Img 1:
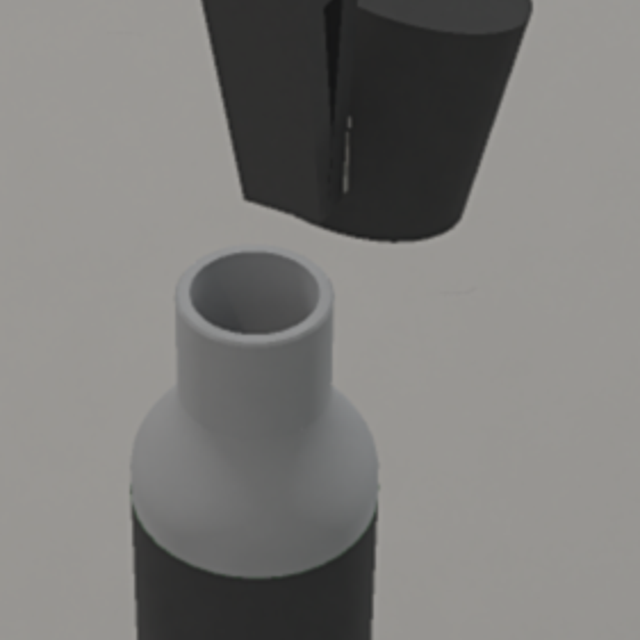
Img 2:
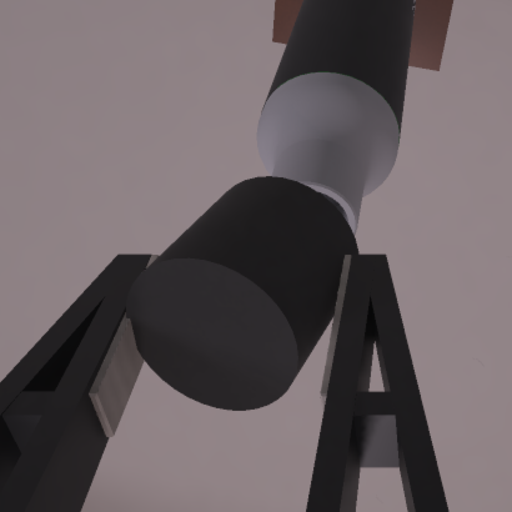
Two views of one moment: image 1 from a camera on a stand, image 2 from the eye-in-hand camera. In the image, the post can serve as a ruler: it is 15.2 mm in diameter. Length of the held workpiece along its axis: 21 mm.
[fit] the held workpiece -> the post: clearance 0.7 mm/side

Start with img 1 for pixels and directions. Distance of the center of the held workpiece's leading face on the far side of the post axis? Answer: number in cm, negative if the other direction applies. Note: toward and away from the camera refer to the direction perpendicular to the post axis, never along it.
-0.46
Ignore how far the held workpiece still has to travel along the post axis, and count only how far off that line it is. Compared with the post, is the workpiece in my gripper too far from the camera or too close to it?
It's too close to the camera.
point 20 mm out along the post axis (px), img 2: [287, 312]
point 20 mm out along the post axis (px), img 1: [254, 121]
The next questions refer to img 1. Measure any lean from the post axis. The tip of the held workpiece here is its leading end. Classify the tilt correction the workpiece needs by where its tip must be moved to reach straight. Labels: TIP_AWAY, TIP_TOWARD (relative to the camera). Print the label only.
TIP_AWAY
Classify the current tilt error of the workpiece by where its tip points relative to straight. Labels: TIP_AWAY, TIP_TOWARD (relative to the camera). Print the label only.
TIP_TOWARD
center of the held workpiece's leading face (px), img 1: [348, 179]
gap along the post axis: 1.71 cm
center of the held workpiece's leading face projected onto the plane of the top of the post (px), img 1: [344, 326]
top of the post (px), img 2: [308, 221]
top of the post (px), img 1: [254, 292]
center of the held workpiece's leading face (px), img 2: [285, 245]
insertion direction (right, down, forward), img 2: [0.00, -0.60, 0.80]
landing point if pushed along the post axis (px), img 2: [305, 171]
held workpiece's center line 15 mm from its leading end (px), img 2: [233, 309]
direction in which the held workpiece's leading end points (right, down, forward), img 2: [0.22, -0.45, 0.87]
